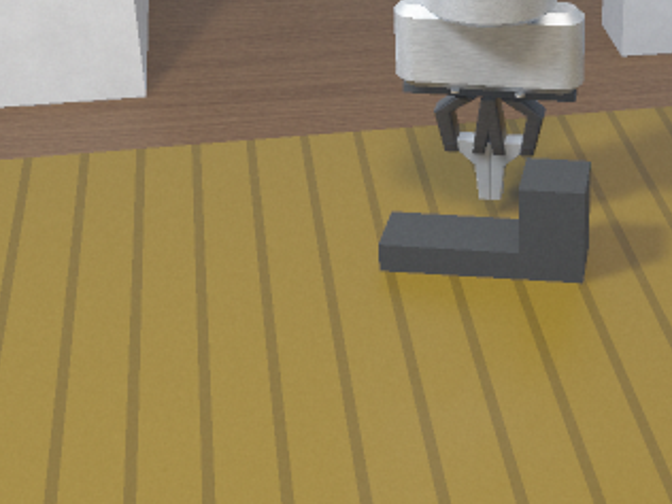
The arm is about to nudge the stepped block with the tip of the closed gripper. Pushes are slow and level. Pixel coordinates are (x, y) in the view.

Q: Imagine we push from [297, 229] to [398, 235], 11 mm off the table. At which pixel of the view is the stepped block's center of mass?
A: [514, 230]

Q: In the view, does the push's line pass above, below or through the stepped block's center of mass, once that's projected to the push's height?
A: Through it

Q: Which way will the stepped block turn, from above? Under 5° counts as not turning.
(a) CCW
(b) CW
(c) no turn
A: c
